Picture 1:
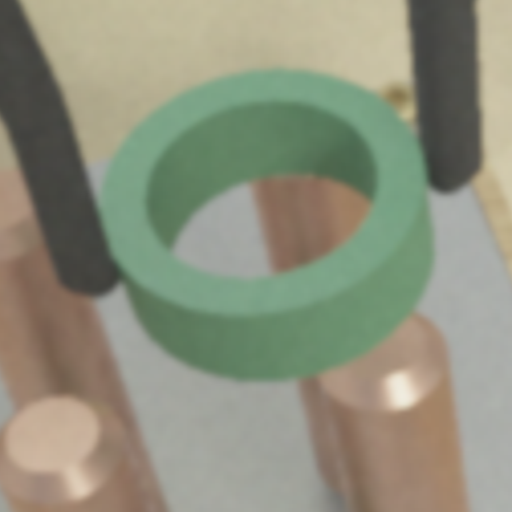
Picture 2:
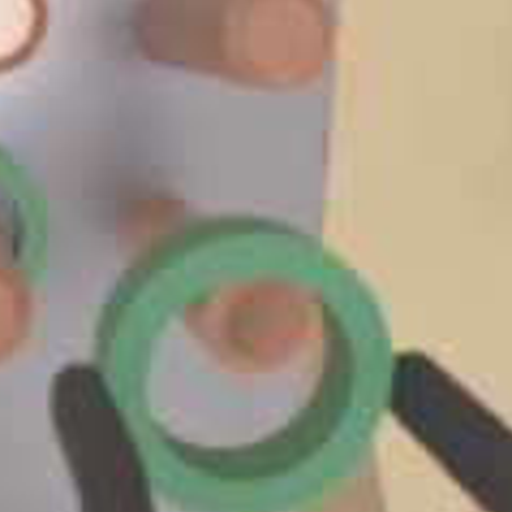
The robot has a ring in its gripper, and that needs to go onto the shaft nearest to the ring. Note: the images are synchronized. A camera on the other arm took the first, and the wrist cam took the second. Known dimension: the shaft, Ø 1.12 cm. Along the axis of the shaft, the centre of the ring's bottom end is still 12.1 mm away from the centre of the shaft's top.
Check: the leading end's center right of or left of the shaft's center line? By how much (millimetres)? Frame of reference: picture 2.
left, 6 mm
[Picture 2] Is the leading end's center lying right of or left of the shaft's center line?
left
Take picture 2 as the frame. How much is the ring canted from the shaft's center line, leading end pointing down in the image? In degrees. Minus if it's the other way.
-1
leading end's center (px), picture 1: [280, 259]
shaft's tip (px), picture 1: [379, 343]
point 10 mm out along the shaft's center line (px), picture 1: [364, 260]
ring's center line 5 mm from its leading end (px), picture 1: [269, 215]
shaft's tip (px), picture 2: [261, 324]
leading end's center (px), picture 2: [230, 352]
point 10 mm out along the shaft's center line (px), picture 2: [292, 351]
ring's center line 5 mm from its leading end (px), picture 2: [243, 370]
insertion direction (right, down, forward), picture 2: [-0.06, -0.20, 0.98]
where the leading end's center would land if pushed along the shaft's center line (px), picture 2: [198, 319]
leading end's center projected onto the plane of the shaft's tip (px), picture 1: [304, 361]
